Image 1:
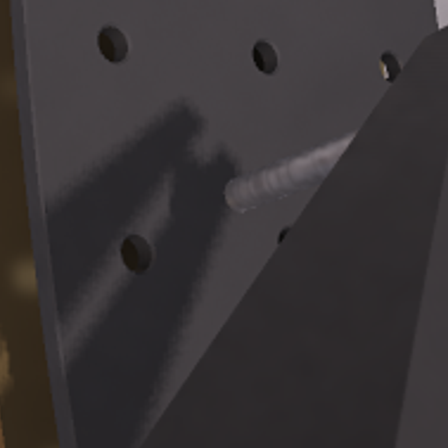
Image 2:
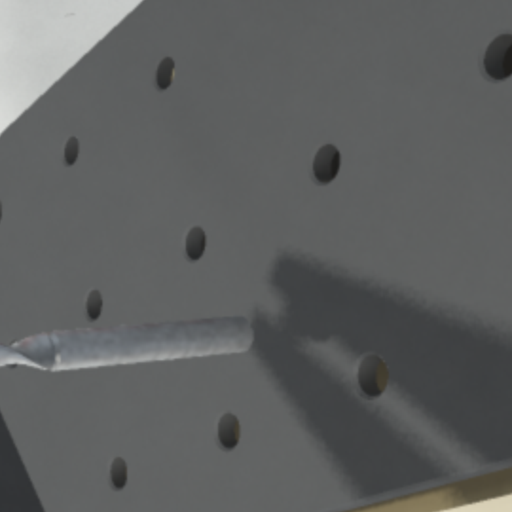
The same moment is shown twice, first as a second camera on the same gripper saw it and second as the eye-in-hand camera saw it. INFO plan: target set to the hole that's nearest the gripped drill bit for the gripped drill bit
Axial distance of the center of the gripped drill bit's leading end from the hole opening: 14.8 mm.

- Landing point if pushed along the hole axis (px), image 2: [330, 337]
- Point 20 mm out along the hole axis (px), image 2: [249, 372]
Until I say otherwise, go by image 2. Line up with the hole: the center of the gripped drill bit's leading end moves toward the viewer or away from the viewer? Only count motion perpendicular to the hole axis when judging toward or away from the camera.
Toward
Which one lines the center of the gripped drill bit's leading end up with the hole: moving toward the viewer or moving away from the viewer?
Toward
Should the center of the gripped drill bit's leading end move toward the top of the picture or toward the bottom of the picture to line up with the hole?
Down
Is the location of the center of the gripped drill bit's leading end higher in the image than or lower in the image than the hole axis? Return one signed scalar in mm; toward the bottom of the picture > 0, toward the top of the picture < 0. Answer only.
-4.9
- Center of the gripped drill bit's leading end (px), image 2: [243, 333]
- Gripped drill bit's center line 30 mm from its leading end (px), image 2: [45, 351]
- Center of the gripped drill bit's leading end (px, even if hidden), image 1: [236, 195]
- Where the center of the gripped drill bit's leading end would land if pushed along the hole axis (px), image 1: [171, 212]
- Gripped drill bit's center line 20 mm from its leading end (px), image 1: [325, 161]
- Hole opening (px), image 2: [370, 375]
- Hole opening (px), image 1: [138, 253]
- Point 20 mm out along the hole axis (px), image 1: [228, 232]
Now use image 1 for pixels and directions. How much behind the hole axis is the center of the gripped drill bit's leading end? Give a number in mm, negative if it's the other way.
7.7
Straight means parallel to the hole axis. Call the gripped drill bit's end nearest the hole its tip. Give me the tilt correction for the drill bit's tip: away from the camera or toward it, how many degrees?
Toward the camera, 5°
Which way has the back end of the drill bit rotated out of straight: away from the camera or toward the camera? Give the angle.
Toward the camera, 5°
